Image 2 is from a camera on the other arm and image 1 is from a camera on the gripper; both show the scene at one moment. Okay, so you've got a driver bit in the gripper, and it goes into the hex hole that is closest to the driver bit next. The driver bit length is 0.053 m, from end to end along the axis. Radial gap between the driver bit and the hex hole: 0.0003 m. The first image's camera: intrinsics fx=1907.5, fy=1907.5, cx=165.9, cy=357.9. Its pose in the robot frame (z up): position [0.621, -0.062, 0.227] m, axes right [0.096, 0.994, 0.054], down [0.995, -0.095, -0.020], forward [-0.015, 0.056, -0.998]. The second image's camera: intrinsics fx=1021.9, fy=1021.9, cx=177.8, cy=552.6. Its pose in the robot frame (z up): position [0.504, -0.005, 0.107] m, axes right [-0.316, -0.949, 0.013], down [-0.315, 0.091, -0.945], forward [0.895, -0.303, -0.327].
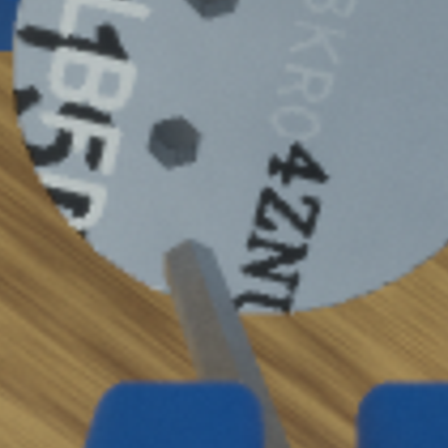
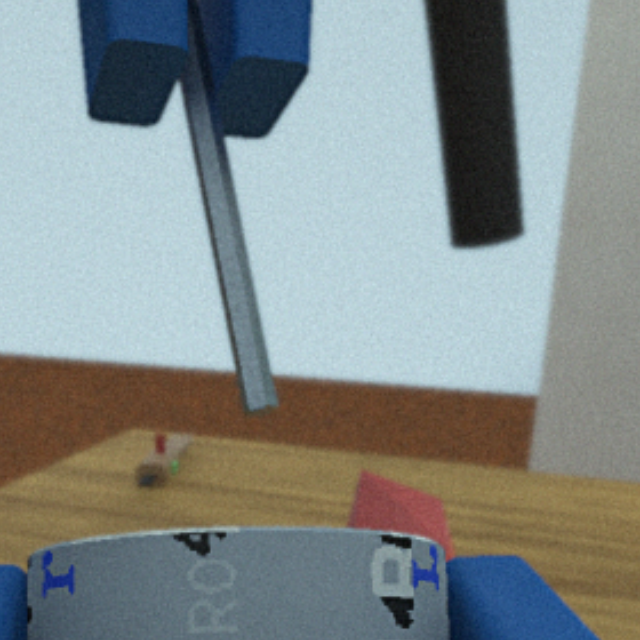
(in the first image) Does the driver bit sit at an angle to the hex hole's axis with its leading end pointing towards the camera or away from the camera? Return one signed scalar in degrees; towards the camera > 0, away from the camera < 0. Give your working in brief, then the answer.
Leading end at (188, 262)
10 mm back along its center line: (209, 320)
If it were straight, that would be at (186, 315)
The difference has a component of 4.7 px away from the camera
At about 13.04 px/mm, that's 4.7 / 13.04 = 0.4 mm
Its back end leans asin(0.4 / 10) = 2° that way, so its leading end points towards the camera
Final answer: +2

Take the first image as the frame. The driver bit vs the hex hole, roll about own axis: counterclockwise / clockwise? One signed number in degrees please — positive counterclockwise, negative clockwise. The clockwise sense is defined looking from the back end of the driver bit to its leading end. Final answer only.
+14

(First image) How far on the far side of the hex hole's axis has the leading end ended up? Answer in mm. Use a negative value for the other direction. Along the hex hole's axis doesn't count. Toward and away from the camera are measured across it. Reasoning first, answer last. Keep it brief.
The first image: leading end at (188, 262), hex hole at (174, 142)
The second image: leading end at (261, 412), hex hole at (287, 563)
Let g be the gap along the axis, d the offset away from the first image's camera, and s the offset to the right in the first image
s ≈ 1.5 mm
In the first image it looks 8.8 mm out along the axis: 0.31 g + 0.95 d - 0.01 s = 8.8
In the second image it looks 17.6 mm out along the axis: 0.99 g - 0.11 d + 0.03 s = 17.6
Solving: g = 18.1 mm, d = 3.4 mm
Final answer: +3.4

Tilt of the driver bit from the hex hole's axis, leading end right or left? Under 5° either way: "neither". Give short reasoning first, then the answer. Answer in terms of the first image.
Leading end at (188, 262)
10 mm back along its center line: (209, 320)
If it were straight, that would be at (186, 315)
The difference has a component of 22.5 px right
At about 14.21 px/mm, that's 22.5 / 14.21 = 1.6 mm
Its back end leans asin(1.6 / 10) = 9° that way, so its leading end points left
Final answer: Left

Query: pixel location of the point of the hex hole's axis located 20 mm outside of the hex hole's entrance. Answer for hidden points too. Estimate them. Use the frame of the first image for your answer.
(169, 228)

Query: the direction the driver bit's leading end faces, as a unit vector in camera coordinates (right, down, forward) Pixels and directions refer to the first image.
[-0.14, -0.45, 0.88]

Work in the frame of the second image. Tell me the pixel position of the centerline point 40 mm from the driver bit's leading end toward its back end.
(198, 95)

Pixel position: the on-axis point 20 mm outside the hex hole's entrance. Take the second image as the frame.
(282, 387)

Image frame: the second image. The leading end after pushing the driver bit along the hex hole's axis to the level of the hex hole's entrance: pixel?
(265, 566)

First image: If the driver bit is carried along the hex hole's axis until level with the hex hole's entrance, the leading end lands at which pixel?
(191, 182)
